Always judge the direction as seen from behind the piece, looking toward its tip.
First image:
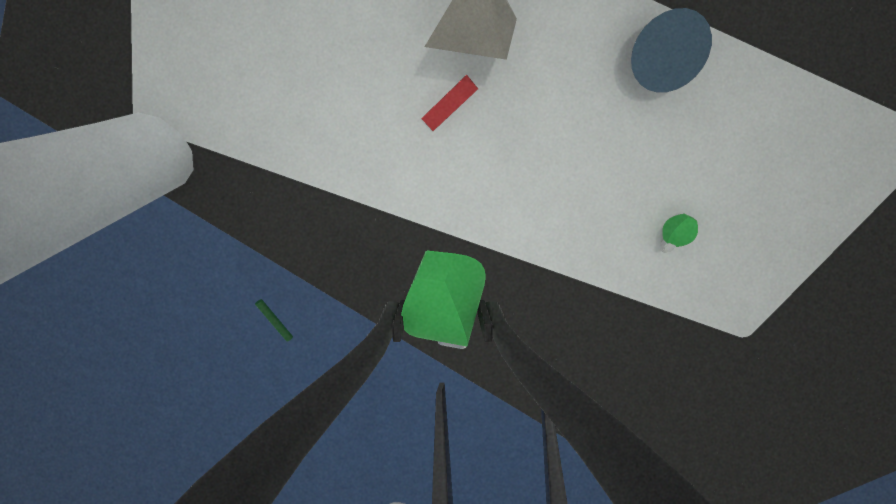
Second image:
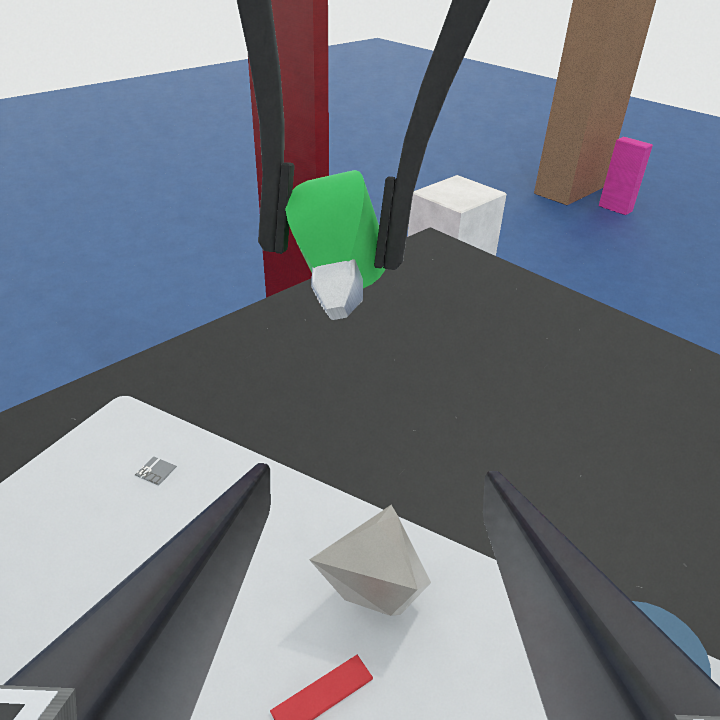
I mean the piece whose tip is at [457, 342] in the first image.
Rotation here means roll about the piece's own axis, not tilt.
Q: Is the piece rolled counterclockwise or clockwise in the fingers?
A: clockwise
